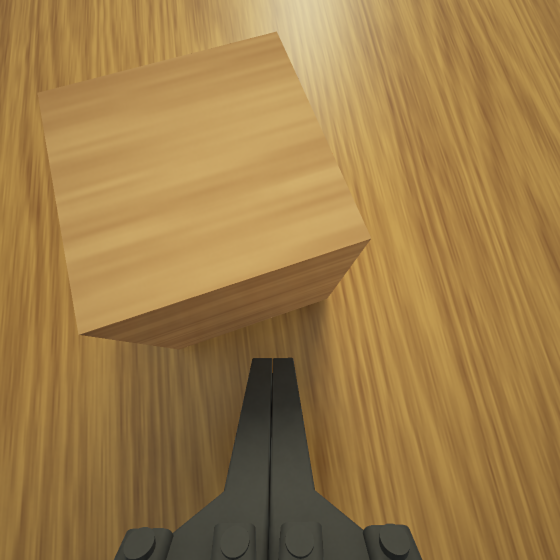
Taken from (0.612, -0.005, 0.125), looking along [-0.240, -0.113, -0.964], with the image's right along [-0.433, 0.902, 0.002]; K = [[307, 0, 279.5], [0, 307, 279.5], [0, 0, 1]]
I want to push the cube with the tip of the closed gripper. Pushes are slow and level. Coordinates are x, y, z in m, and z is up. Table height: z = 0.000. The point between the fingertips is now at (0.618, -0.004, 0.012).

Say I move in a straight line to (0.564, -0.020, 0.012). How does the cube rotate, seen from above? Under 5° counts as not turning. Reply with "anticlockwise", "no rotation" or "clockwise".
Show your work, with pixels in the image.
The push goes from (273, 383) to (297, 236).
In the image, it goes mostly up.
The center of mass is at (218, 221). Projected to the push's height, it's at (228, 243).
The push's line passes right of the center of mass.
Pushing up, right of the center of mass, turns it counterclockwise.
Answer: anticlockwise

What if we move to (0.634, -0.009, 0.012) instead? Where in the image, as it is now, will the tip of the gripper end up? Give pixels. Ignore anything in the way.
(240, 420)
